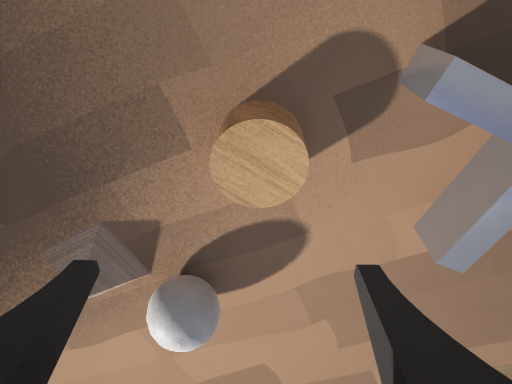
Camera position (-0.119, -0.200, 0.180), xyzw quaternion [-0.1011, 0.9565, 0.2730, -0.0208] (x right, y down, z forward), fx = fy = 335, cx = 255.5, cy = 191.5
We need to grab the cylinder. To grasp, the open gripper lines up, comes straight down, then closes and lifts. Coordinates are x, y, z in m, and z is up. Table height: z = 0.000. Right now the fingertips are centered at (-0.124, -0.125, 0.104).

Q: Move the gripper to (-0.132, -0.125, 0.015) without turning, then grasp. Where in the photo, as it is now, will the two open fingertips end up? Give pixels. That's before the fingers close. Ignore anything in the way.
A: (182, 150) and (329, 152)

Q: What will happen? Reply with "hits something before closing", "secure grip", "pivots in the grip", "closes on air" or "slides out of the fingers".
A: secure grip

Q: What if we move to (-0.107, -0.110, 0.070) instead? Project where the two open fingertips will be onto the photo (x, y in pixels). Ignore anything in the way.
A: (94, 226) and (284, 229)

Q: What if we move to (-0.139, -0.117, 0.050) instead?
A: (180, 199) and (352, 202)

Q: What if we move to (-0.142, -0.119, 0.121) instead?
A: (140, 334) and (423, 339)
